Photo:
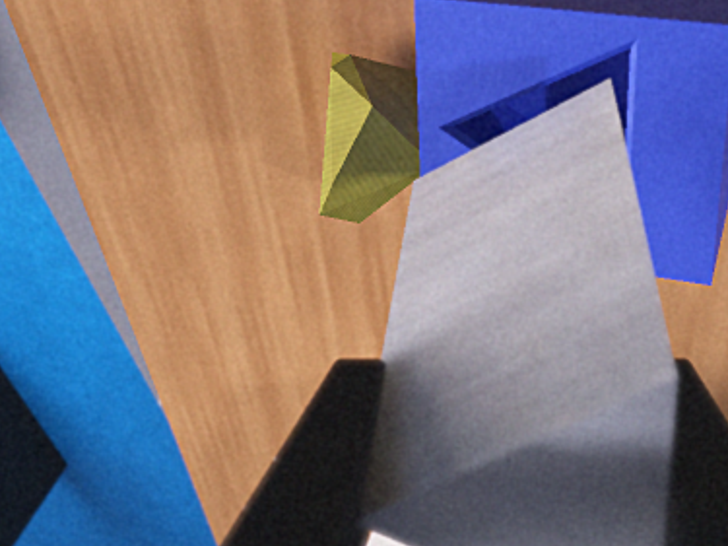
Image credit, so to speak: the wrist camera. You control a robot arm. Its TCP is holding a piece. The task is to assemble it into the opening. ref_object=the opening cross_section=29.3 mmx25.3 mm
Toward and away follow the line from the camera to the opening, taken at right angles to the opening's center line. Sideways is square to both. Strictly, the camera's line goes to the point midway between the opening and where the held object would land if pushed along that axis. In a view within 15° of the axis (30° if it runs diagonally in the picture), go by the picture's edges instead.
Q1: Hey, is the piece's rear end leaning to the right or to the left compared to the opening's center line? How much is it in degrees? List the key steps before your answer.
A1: Tip at (541, 181)
50 mm back along its center line: (556, 458)
If it were straight, that would be at (393, 430)
The difference has a component of 153.9 px to the right
At about 11.65 px/mm, that's 153.9 / 11.65 = 13.2 mm
Its rear end leans asin(13.2 / 50) = 15° that way, so its tip points to the left
Final answer: right, 15°
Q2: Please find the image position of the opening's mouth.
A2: (564, 143)
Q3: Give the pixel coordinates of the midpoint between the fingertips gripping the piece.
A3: (512, 394)
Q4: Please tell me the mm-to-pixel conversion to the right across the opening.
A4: 7.2
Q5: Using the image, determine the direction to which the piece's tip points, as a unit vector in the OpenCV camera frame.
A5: [0.00, -0.42, 0.91]
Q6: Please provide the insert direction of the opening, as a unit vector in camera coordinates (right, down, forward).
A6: [0.28, -0.38, 0.88]
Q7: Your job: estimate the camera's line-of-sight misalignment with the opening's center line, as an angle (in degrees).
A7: 28°
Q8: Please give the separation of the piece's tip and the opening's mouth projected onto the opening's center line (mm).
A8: 12.4 mm
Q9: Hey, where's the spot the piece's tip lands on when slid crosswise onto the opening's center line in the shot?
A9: (541, 181)
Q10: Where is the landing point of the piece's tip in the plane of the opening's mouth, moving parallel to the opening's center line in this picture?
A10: (564, 142)
